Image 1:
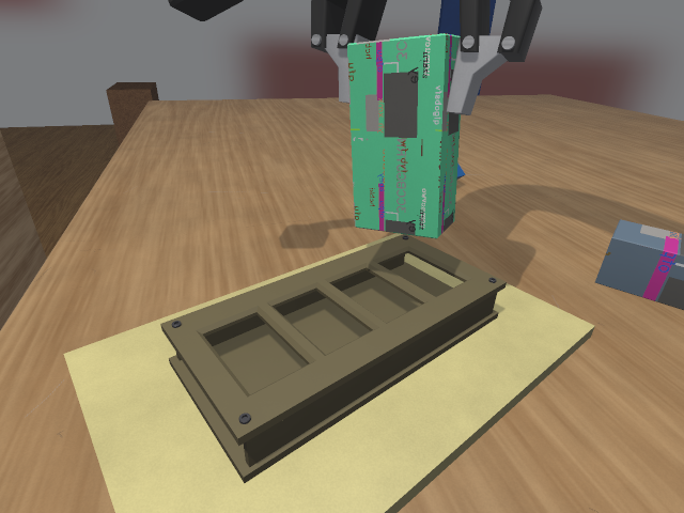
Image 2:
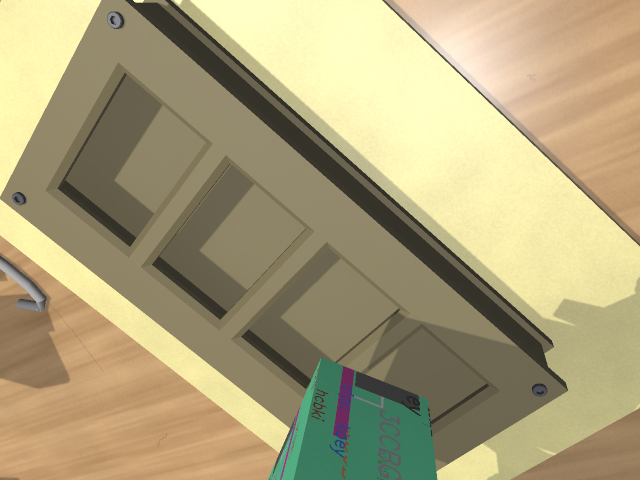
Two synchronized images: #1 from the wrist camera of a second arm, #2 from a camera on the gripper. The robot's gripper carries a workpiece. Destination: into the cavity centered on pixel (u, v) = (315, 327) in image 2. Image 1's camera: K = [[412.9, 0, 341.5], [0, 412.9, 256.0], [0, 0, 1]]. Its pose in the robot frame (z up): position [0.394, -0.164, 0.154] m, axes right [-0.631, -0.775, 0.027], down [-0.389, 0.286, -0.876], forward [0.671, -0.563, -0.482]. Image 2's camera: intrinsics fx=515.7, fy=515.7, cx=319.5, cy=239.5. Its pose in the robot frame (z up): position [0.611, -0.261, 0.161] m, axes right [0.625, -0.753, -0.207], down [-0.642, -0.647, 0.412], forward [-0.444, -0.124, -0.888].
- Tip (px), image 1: (404,225)
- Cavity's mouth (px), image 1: (375,289)
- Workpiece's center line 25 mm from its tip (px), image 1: (404,177)
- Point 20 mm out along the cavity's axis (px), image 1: (378,256)
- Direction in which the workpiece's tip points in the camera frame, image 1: [0.05, 0.92, 0.39]
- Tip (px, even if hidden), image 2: (341,444)
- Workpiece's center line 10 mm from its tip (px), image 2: (337,474)
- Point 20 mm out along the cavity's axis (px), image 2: (299,369)
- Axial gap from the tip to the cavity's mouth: 32.9 mm
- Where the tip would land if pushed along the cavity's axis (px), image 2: (359,363)
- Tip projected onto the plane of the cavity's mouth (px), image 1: (398,278)

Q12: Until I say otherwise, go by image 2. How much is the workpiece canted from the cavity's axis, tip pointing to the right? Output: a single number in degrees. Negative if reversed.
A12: -3

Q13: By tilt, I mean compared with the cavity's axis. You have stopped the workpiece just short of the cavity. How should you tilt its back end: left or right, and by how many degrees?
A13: Left, 3°

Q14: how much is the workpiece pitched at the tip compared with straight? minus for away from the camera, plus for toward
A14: -6°

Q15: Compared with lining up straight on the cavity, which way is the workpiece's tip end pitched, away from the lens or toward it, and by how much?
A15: Away from the lens, 6°

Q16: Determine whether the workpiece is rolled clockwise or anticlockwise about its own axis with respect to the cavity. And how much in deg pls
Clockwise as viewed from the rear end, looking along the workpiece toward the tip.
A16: Anticlockwise, 20°

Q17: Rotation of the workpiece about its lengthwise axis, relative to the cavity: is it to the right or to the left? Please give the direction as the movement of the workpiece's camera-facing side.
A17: Left

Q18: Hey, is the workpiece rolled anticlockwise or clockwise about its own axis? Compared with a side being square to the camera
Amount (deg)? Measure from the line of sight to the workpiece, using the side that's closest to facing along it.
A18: Clockwise, 15°

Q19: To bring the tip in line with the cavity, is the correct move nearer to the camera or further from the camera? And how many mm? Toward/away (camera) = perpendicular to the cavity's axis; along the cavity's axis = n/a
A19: Nearer, 8.0 mm

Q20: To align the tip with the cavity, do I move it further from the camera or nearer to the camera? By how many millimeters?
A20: Nearer, 8.0 mm

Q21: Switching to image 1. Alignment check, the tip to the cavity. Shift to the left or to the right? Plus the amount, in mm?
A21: Left, 11.9 mm
